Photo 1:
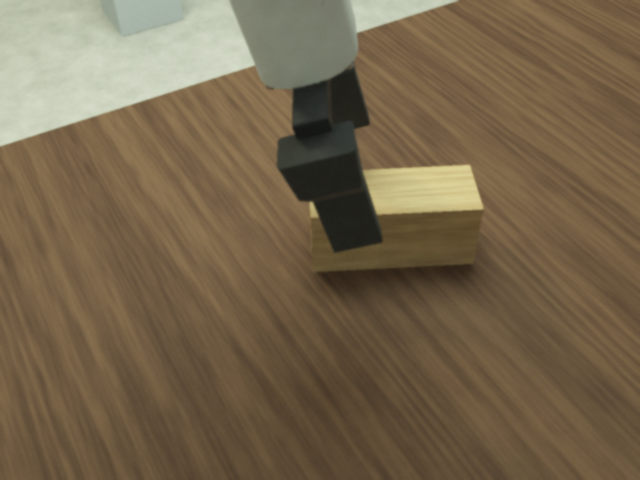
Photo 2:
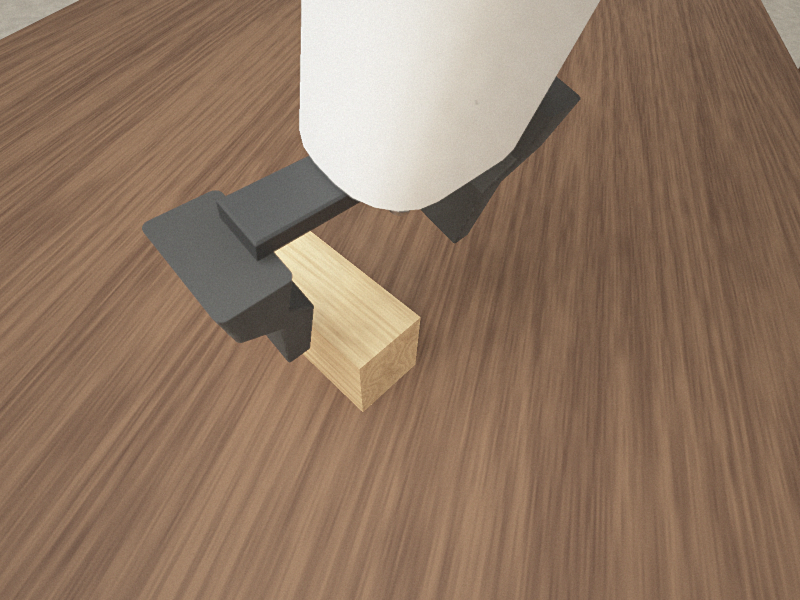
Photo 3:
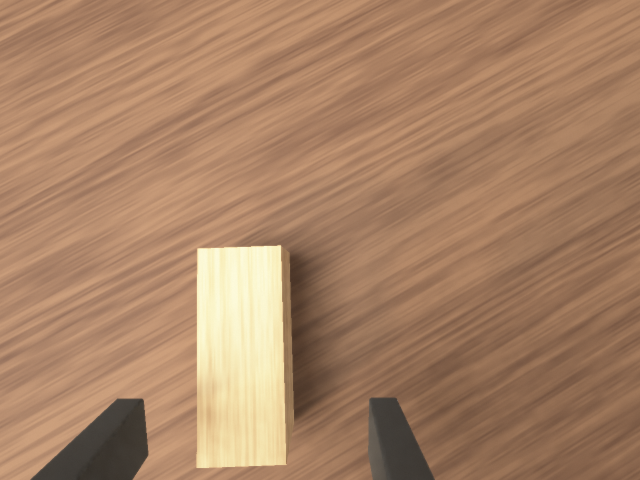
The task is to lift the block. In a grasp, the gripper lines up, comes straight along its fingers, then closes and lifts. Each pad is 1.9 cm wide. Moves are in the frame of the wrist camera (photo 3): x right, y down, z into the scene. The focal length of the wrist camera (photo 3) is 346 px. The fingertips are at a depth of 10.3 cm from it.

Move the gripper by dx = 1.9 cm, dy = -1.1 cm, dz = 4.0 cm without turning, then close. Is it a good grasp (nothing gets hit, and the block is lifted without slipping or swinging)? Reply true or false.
false

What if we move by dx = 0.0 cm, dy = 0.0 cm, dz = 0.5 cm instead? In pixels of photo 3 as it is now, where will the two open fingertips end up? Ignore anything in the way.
(154, 419) and (366, 418)

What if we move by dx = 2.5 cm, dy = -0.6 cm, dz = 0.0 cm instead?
(230, 408) and (452, 407)

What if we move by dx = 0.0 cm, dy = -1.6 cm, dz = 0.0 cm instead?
(146, 373) and (368, 372)

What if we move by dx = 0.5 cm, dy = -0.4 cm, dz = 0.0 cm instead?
(163, 413) and (385, 412)
